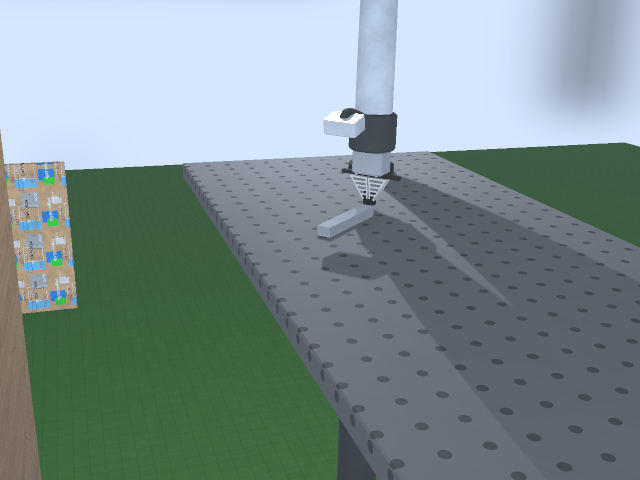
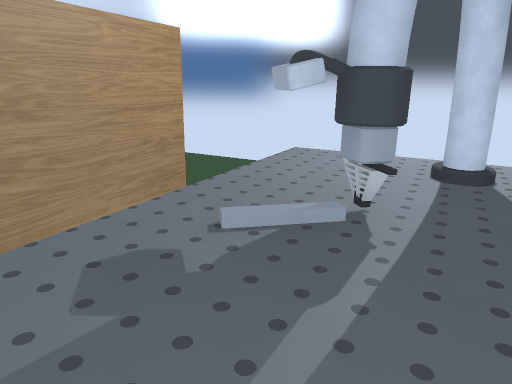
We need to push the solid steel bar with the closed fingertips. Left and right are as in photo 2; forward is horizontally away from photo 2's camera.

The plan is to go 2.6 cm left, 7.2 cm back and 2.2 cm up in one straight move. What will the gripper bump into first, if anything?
Nothing
